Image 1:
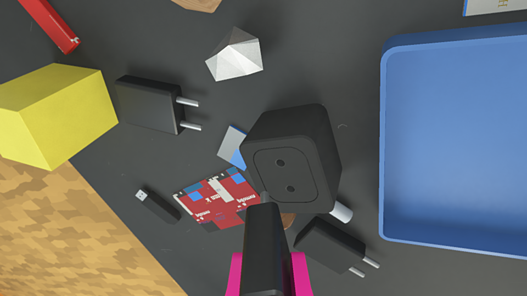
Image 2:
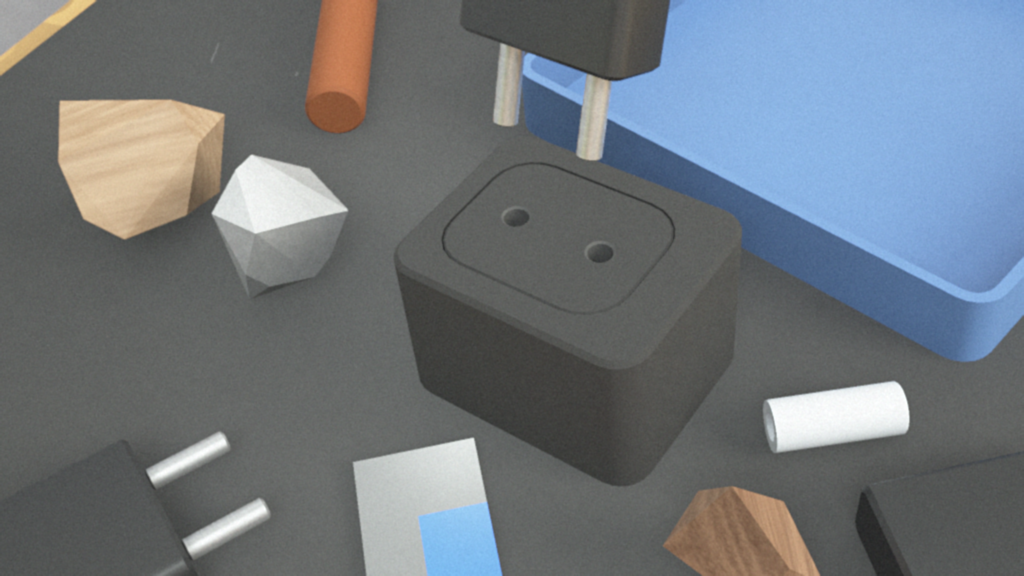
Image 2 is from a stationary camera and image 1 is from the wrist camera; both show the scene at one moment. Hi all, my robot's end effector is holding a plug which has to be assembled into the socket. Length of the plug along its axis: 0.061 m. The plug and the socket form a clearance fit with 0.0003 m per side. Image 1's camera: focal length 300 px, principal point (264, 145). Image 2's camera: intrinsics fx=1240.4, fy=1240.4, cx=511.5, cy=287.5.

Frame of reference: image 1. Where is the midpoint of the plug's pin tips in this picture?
(268, 209)

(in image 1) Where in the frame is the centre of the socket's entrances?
(285, 176)

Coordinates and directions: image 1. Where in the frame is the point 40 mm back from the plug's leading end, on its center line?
(269, 275)

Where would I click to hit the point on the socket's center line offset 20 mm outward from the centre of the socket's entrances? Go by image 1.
(274, 201)

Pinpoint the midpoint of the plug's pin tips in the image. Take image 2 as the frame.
(545, 140)

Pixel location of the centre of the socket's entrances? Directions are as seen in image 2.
(557, 233)

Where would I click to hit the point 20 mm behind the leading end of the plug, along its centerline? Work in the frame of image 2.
(559, 27)

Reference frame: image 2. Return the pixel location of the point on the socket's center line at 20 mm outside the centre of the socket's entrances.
(550, 152)

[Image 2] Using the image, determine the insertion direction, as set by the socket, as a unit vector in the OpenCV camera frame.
[0.08, 0.69, 0.72]

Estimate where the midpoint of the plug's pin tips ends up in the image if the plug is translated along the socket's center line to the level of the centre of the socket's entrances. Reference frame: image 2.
(554, 241)

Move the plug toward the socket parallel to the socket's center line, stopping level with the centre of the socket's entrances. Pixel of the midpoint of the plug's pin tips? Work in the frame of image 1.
(282, 177)

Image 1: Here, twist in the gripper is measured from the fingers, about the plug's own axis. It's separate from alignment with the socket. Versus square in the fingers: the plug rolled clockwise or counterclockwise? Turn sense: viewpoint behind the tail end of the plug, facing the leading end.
Counterclockwise

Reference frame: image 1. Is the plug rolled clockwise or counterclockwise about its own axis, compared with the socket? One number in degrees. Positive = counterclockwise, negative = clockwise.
-7

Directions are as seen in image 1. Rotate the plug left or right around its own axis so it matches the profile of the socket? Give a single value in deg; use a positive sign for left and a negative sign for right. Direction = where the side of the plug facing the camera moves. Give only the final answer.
7

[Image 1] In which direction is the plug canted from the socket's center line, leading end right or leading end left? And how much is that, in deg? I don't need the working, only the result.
Left, 16°

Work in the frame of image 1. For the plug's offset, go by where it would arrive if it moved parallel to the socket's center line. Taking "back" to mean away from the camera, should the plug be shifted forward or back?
forward

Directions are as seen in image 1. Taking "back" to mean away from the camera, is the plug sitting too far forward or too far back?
too far back

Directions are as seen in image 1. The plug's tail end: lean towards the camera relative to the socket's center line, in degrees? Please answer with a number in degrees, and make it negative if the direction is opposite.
15

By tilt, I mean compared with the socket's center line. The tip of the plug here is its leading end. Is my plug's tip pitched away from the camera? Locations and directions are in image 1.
Yes.

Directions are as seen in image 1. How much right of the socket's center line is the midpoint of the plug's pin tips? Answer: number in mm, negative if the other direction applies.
-1

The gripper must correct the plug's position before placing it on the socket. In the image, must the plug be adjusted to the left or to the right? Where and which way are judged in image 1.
To the right
